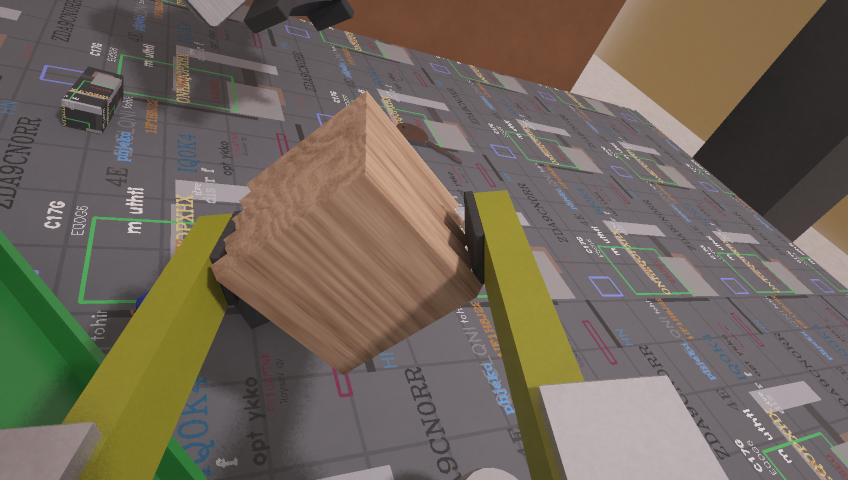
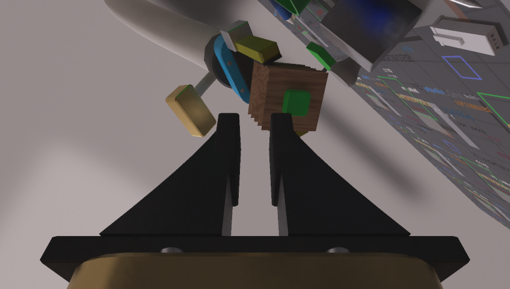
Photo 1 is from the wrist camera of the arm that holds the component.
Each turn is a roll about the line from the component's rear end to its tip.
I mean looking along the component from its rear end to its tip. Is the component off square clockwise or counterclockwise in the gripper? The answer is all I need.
Counterclockwise
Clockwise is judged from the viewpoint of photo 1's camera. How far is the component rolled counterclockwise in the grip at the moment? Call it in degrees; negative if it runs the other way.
32
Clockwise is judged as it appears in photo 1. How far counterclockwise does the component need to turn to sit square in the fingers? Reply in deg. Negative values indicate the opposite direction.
-32
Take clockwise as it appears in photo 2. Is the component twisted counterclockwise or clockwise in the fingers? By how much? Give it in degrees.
Clockwise, 32°
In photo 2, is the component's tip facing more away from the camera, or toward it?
Toward
